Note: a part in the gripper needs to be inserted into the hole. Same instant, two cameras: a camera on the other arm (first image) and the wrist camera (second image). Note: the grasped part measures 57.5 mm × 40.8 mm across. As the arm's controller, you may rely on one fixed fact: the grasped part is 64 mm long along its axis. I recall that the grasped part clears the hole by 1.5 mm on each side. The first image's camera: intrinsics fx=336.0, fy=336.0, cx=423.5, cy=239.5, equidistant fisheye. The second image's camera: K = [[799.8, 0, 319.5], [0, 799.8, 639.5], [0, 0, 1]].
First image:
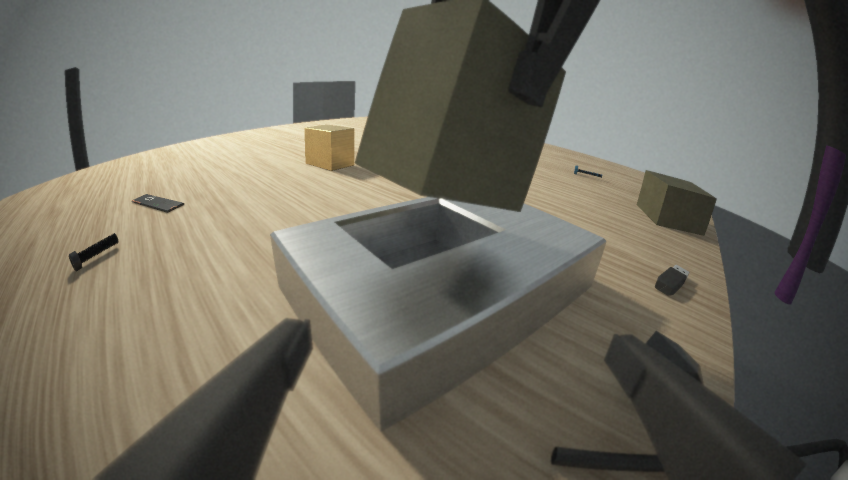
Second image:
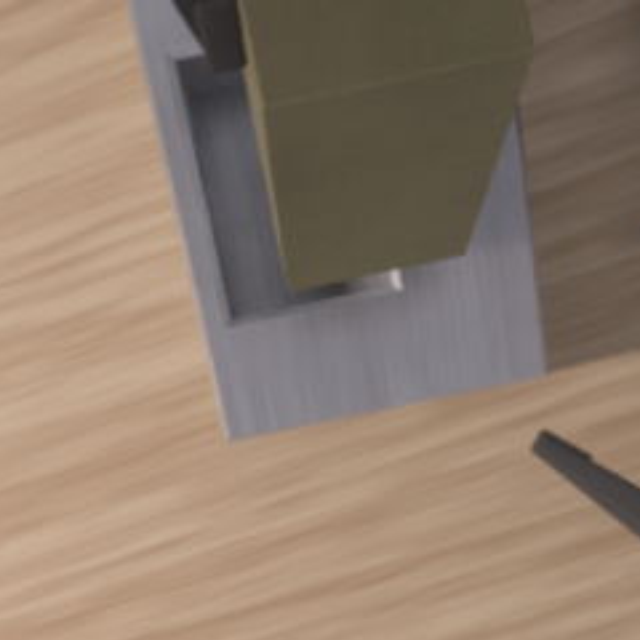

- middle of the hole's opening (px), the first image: [421, 225]
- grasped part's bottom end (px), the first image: [441, 188]
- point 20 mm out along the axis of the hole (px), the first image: [424, 183]
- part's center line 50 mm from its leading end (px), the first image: [479, 68]
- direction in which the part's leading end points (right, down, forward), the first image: [-0.29, 0.92, 0.28]
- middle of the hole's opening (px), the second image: [287, 174]
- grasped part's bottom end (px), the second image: [351, 149]
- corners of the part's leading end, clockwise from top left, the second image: [238, 43], [415, 5], [464, 255], [288, 293]
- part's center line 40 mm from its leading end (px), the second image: [355, 13]
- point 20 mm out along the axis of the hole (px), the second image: [286, 151]
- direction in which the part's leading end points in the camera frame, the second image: [0.02, -0.01, 1.00]
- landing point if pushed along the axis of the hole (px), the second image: [346, 176]
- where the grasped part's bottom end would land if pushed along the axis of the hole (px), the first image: [436, 239]
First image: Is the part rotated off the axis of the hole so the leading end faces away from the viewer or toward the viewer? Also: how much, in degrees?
toward, 10°
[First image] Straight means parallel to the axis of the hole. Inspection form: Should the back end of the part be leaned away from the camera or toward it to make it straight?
The back end should be leaned 10° toward the camera.
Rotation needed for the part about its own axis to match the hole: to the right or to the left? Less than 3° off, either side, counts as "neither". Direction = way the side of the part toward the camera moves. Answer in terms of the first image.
neither
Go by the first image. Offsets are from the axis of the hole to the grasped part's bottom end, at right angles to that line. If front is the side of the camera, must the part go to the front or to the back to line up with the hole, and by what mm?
To the back, 13.0 mm.
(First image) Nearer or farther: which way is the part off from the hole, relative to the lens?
Nearer
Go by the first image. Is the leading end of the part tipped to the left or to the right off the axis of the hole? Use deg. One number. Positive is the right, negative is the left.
-13
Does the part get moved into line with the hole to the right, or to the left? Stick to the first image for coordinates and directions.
left
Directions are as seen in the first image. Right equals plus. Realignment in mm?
-7.3 mm
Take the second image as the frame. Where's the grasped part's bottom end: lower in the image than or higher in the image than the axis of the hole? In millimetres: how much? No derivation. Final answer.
lower, 0.3 mm
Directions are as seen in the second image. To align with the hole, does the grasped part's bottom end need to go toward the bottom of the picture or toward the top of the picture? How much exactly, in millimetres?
up, 0.3 mm
